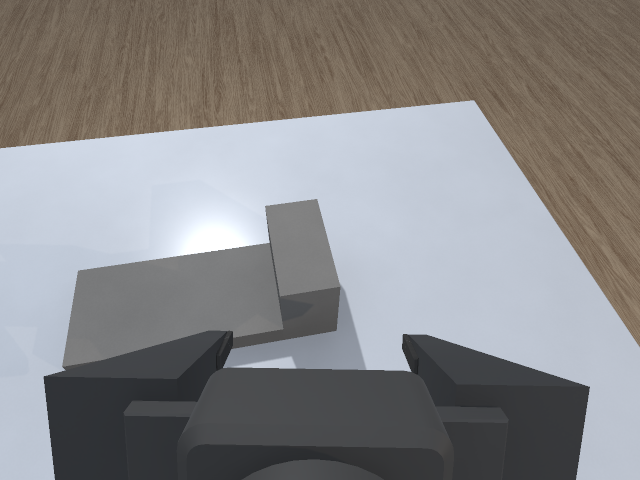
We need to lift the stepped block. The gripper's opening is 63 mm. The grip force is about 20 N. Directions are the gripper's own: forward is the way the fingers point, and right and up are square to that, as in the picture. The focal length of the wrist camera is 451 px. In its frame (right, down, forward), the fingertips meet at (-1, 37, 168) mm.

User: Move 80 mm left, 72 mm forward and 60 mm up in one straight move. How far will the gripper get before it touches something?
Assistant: All the way
